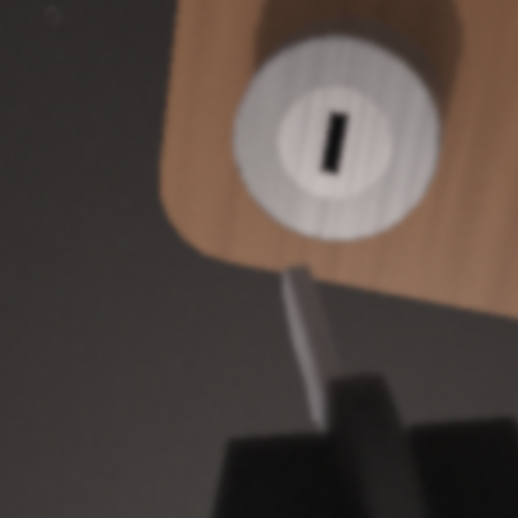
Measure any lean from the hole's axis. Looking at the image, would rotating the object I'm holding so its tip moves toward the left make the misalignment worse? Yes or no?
Yes
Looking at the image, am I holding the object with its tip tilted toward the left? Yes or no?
Yes
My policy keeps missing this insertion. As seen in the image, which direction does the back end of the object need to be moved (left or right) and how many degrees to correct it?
Left, 17 degrees
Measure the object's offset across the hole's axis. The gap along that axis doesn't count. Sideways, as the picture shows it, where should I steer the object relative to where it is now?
Further left
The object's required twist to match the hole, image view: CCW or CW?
CW
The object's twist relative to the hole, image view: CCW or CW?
CCW
